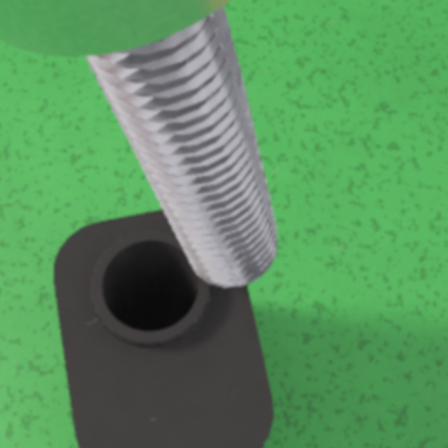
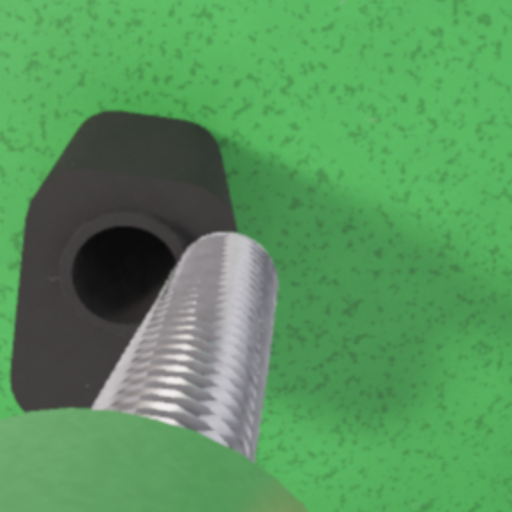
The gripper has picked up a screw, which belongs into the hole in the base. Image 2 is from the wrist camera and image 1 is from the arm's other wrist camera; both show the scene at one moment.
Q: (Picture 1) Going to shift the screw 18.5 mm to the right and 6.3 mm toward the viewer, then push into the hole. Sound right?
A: Not yet. That move goes the wrong way. Tilt the screw's tail end 10° to the right, pivoting on its tip. Shift the screw 18.5 mm to the left and 6.3 mm toward the viewer. Then guide it straight in.
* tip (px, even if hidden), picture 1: (233, 246)
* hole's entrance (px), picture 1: (150, 285)
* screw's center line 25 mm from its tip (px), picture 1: (214, 192)
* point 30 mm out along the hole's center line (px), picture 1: (138, 229)
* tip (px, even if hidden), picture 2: (226, 279)
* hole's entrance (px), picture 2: (125, 276)
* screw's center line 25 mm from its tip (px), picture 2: (210, 326)
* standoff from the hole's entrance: 3.9 mm
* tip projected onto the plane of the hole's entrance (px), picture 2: (225, 272)
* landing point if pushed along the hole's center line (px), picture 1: (233, 253)

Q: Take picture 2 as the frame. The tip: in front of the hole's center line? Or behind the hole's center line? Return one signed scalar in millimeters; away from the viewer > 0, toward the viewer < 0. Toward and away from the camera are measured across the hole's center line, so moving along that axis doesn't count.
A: -1.3

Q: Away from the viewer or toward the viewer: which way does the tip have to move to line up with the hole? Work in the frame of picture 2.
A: away

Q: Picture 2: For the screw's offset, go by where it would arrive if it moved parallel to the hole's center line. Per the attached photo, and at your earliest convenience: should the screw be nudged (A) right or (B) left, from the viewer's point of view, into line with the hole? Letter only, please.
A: B

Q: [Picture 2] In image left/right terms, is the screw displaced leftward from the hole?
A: No
